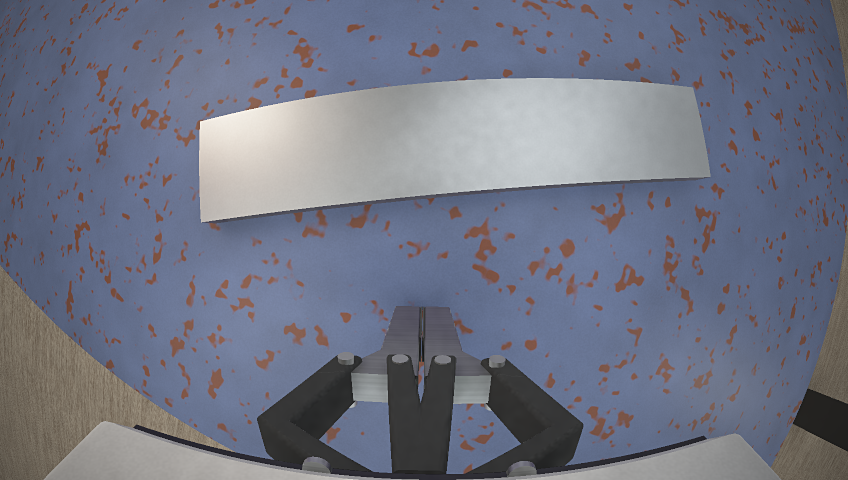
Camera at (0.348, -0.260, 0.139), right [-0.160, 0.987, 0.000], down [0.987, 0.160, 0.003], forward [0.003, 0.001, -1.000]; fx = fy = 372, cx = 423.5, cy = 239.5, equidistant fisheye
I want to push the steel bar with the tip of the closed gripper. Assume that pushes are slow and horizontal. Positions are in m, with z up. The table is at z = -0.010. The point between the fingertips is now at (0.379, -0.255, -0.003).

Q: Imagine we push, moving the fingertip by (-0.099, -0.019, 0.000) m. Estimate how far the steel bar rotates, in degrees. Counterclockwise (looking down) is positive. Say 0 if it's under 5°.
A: -27
